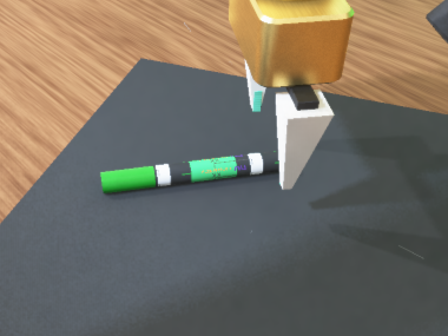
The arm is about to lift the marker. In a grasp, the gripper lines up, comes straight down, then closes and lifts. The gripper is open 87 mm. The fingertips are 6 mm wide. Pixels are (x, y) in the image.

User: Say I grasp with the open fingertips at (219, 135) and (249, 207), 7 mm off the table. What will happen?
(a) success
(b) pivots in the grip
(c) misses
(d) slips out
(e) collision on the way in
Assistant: a
